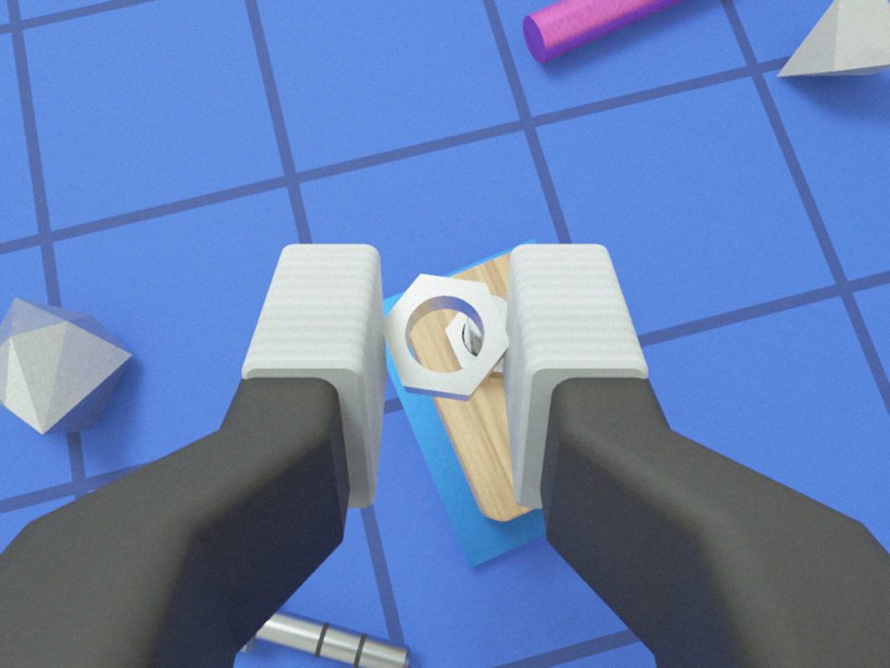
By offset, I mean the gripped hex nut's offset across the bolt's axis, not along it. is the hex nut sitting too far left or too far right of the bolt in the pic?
too far left
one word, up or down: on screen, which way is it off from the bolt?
down
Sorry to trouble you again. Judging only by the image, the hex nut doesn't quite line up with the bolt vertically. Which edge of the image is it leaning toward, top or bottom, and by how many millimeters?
Bottom, 11 mm
